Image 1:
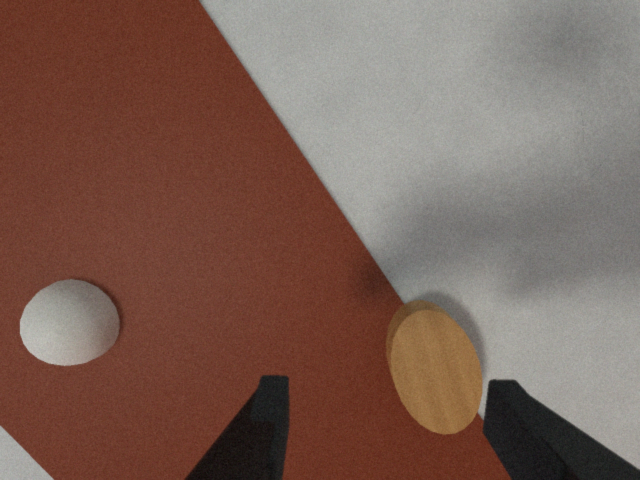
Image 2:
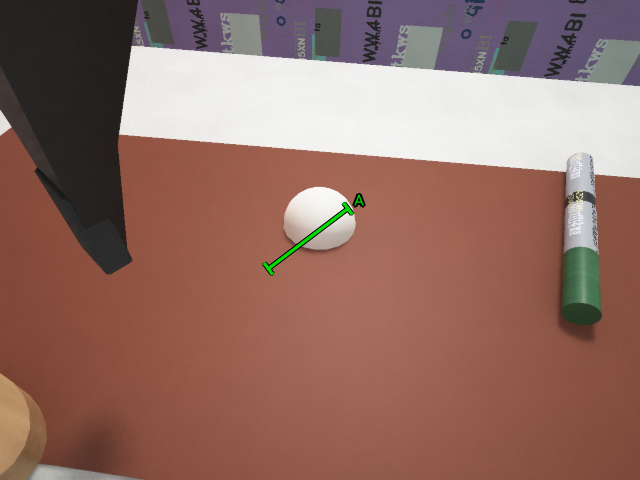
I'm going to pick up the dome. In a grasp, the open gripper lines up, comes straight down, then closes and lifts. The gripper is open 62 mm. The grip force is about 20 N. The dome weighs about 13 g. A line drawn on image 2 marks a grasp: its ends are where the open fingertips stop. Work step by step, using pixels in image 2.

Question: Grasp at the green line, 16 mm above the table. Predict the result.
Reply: Open fingertips: (268, 268) and (347, 208)
Way in: a finger hits the dome at (337, 197).
Answer: A finger hits the dome on the way in.
